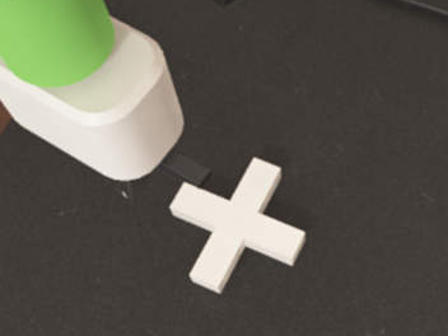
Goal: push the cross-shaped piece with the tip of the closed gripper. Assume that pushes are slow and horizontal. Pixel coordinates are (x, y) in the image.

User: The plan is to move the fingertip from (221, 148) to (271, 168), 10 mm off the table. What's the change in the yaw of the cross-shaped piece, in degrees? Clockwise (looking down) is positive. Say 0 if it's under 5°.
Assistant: 18
